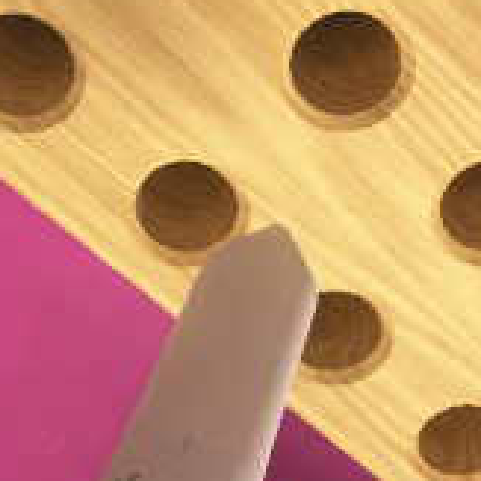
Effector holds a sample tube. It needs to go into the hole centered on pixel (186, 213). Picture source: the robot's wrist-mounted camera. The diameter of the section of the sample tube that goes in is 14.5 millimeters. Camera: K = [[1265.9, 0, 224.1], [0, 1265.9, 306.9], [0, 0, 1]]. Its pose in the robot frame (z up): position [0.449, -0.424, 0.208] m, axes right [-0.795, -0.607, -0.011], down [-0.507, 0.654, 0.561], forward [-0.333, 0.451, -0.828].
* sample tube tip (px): [278, 236]
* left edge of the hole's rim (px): [133, 212]
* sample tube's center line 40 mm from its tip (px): [203, 429]
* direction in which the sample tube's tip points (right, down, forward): [0.22, -0.54, 0.81]
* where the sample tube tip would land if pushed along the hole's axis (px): [274, 158]
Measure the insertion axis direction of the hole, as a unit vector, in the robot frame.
[0.00, 0.00, -1.00]
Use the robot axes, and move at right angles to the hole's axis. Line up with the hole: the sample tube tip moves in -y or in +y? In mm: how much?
+y, 14.9 mm
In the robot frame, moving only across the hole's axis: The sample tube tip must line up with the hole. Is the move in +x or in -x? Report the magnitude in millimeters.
+x, 4.6 mm
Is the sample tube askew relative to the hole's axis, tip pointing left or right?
right
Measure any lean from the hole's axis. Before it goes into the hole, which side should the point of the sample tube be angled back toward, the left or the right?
It should be angled back toward the left.
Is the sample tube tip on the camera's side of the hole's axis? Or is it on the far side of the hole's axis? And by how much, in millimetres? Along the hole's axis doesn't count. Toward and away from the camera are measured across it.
camera's side, 9.2 mm
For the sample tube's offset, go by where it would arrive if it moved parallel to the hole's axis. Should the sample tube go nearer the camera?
No
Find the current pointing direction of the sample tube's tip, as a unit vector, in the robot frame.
[-0.18, -0.12, -0.98]
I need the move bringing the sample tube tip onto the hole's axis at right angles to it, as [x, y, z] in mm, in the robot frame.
[4.6, 14.9, 0.0]
